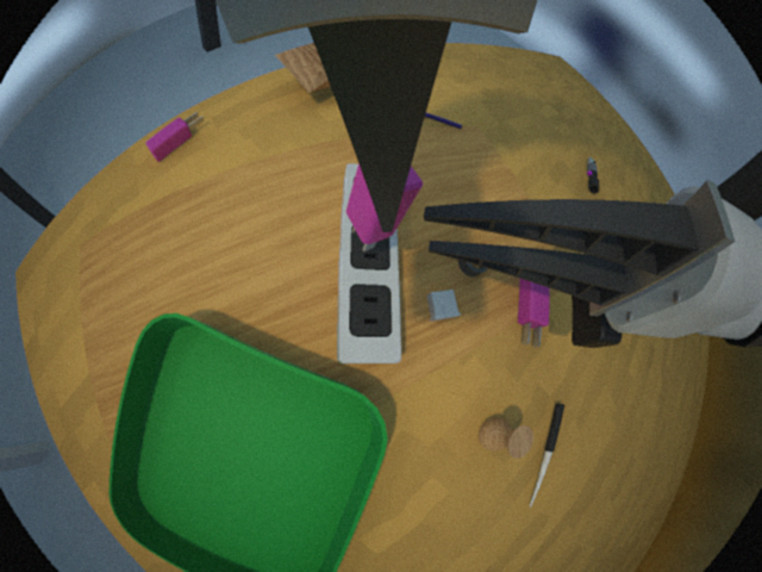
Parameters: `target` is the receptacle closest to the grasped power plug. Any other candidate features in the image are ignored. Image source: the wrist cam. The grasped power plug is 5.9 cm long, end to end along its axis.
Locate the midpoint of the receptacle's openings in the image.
[370, 246]
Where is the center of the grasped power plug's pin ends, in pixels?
[362, 239]
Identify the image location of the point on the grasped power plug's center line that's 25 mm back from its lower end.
[372, 214]
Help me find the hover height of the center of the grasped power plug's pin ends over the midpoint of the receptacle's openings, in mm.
12.9 mm
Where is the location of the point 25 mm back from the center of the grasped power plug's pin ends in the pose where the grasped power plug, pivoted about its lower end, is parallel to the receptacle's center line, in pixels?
[370, 216]
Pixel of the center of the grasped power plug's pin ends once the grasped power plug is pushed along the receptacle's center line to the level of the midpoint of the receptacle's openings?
[359, 248]
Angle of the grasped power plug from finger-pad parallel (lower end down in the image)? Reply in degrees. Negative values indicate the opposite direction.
3.2
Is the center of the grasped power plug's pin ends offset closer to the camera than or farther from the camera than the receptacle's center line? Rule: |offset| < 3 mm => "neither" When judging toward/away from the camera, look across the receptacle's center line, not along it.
closer
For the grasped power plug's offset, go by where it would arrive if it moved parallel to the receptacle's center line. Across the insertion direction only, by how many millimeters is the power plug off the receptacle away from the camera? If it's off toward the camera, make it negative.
-4.4 mm
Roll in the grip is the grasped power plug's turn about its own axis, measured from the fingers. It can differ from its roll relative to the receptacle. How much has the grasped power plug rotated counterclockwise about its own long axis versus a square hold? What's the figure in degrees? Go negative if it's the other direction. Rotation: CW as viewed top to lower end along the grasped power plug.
28.1
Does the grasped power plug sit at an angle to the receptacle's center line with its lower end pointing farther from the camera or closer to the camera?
closer
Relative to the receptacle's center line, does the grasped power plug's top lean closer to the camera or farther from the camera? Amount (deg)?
farther, 3.8°
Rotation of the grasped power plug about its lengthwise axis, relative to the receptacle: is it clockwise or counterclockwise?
counterclockwise
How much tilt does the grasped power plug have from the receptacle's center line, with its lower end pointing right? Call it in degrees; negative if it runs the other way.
-1.2
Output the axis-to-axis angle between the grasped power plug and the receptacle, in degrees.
4.0°
